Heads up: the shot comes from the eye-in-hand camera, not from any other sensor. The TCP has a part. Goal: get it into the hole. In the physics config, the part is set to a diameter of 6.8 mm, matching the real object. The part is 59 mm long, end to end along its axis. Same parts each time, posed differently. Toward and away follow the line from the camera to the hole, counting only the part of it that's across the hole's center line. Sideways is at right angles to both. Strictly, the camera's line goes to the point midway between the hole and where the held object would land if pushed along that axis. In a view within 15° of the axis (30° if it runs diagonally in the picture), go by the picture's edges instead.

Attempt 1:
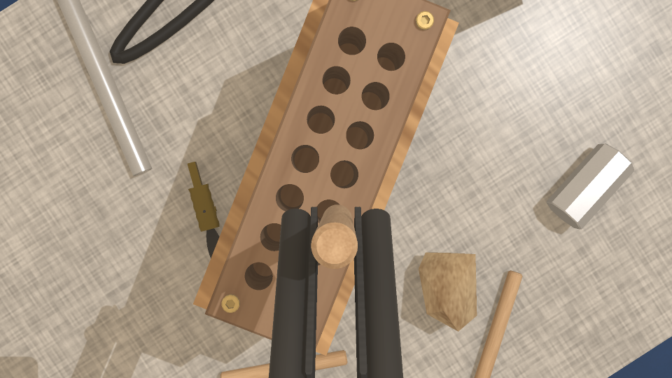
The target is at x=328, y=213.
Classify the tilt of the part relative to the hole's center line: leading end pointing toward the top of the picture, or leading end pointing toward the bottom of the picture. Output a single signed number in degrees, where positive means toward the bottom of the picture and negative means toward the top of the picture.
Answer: 0

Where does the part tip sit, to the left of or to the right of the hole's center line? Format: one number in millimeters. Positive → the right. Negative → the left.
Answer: 1.6
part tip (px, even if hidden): x=337, y=219
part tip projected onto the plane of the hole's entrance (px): x=334, y=212
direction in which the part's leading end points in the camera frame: [0.01, -0.02, 1.00]

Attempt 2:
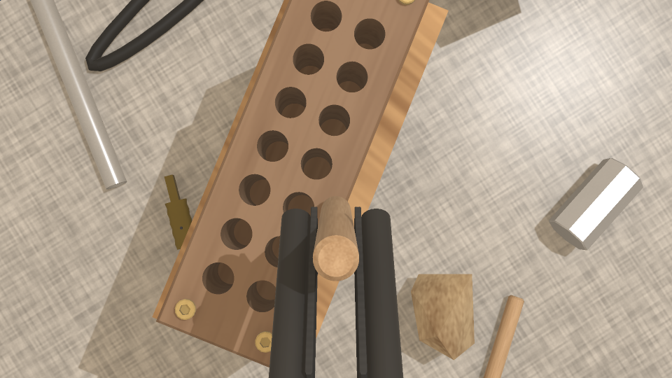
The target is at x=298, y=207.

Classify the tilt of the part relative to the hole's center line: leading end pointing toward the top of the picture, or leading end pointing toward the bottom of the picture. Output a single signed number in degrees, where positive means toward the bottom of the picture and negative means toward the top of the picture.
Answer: -7

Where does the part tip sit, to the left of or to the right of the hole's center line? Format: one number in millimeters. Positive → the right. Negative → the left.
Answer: 8.8
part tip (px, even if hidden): x=335, y=210
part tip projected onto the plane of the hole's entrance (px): x=335, y=210
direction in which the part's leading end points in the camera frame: [0.00, -0.09, 1.00]

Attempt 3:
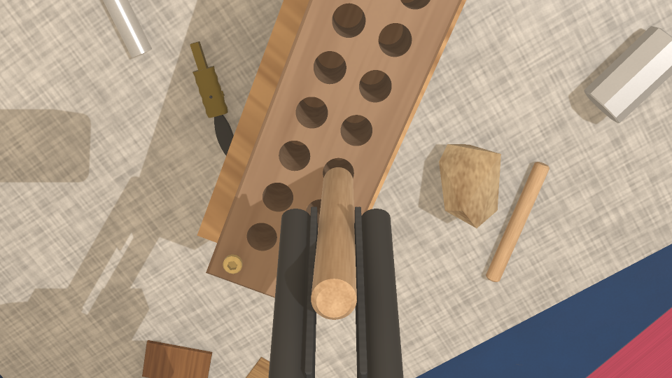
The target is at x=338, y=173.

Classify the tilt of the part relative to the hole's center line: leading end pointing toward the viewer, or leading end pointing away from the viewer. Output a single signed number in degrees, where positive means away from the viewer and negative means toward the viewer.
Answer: 0

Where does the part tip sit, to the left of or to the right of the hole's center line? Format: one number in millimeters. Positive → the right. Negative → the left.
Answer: 0.0
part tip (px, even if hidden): x=338, y=180
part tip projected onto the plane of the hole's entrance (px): x=338, y=173
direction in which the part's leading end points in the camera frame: [0.01, -0.32, 0.95]

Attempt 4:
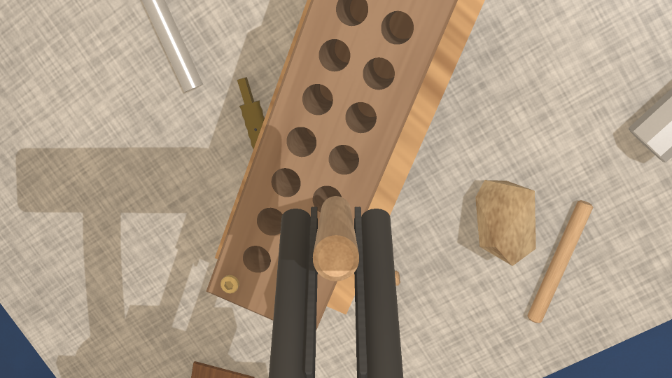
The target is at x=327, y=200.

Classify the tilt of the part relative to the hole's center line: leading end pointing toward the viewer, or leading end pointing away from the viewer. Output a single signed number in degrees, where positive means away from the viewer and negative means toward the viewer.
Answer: 13

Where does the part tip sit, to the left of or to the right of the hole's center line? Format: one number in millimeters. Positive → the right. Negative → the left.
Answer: 3.0
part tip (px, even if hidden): x=335, y=210
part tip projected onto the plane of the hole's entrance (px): x=342, y=197
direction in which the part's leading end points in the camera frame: [0.00, -0.09, 1.00]

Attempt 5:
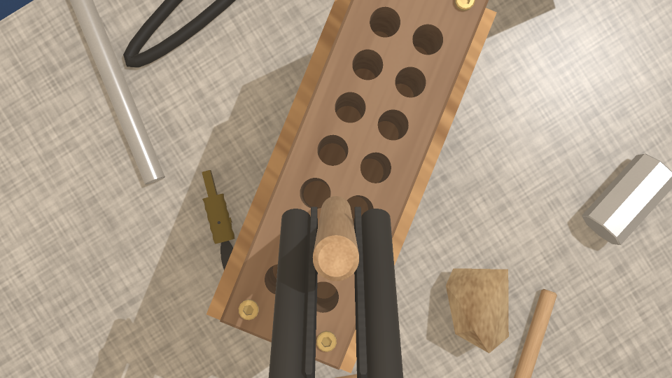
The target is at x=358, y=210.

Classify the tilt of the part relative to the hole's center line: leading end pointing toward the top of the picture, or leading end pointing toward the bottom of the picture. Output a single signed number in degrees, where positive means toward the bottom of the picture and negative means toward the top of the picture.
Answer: -6

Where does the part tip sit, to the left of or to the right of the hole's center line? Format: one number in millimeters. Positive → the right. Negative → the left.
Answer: -5.4
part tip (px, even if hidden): x=335, y=210
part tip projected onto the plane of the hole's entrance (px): x=335, y=210
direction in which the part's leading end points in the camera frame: [0.00, -0.09, 1.00]

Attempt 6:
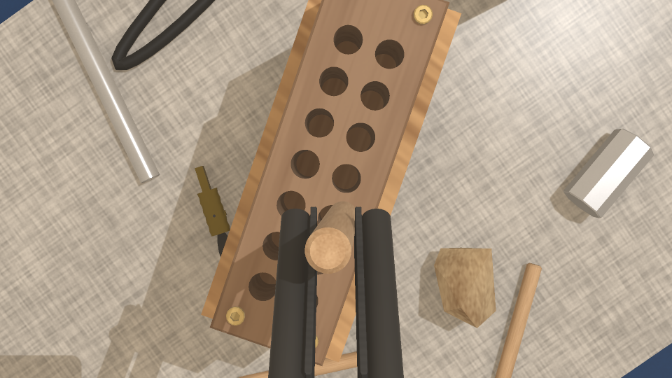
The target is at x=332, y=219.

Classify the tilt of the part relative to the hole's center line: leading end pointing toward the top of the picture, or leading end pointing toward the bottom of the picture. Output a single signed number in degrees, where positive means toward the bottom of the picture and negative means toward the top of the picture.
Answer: 0

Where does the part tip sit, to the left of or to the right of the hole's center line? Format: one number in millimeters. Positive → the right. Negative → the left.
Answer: 2.7
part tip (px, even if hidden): x=343, y=215
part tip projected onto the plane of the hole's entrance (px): x=342, y=210
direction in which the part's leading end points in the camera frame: [0.05, -0.05, 1.00]

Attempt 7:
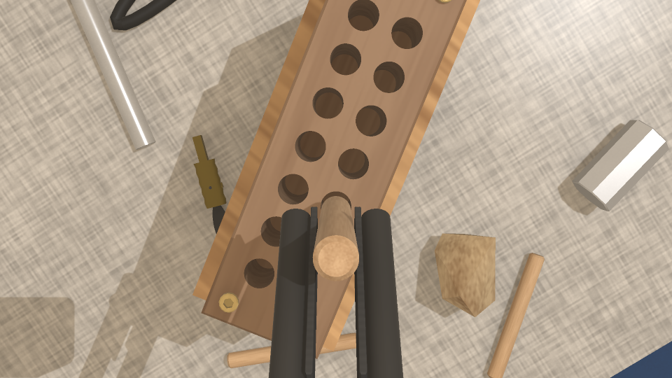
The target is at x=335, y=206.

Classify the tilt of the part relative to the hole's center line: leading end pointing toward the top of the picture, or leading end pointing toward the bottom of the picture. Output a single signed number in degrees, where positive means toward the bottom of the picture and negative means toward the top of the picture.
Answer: 0

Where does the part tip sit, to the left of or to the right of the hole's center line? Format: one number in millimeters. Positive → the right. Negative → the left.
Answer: 0.0
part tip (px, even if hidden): x=335, y=210
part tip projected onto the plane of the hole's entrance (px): x=335, y=206
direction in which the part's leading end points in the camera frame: [0.00, -0.09, 1.00]

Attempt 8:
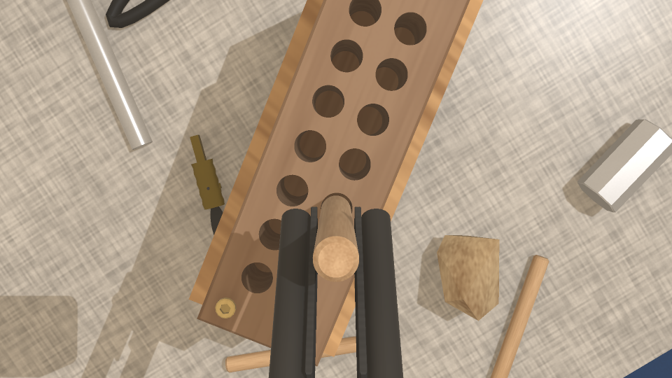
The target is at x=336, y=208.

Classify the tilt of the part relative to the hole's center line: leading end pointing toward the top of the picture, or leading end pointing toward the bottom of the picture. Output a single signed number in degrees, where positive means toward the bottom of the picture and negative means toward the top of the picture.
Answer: 0

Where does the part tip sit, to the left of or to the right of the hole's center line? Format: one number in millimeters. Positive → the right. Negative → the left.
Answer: -0.2
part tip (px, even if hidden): x=335, y=209
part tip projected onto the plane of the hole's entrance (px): x=335, y=208
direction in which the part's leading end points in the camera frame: [0.00, -0.09, 1.00]
